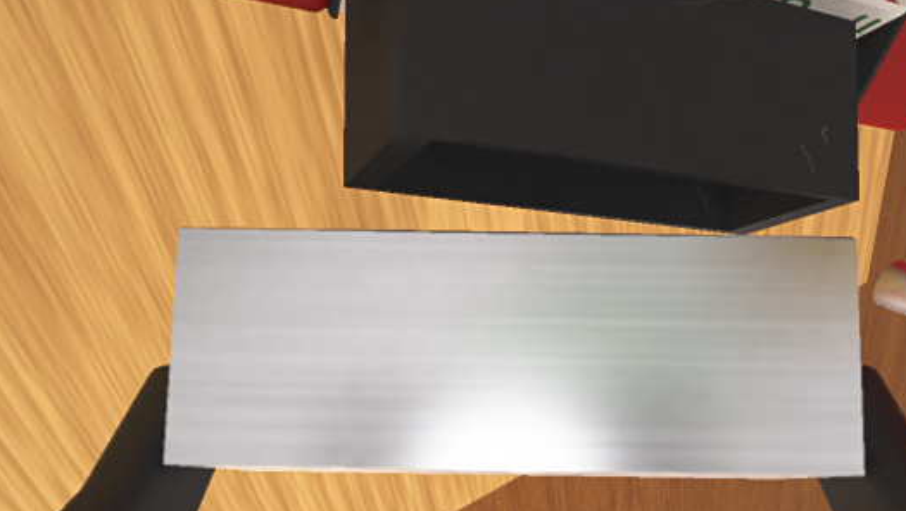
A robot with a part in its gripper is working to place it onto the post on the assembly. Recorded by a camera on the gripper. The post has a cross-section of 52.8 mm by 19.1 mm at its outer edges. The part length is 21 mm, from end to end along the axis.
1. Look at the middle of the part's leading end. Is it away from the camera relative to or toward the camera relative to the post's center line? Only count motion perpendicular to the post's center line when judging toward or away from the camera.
Toward

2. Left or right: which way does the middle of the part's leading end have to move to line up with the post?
Right

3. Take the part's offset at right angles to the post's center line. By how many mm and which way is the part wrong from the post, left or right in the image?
10 mm left

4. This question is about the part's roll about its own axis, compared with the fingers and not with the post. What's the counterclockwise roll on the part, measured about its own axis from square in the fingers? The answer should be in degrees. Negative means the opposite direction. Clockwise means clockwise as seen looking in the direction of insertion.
0

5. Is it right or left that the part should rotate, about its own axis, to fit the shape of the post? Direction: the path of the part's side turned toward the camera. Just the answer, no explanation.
Right

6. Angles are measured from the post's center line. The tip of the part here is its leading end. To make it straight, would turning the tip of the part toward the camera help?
Yes

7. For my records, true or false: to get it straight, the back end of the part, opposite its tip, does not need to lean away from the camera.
False

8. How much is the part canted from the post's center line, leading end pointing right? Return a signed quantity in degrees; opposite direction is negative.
1

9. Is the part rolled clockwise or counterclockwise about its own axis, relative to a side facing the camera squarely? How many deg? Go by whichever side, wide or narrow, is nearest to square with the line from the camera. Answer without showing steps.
0°

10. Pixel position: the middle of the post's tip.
(608,194)

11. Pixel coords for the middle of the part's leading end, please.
(517,267)

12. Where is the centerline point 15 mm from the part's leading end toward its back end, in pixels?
(514,416)

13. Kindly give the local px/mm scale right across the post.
9.4

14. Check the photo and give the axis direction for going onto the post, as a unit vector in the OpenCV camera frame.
[0.00, -1.00, 0.05]

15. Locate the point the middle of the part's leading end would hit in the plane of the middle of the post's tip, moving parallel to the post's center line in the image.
(517,179)
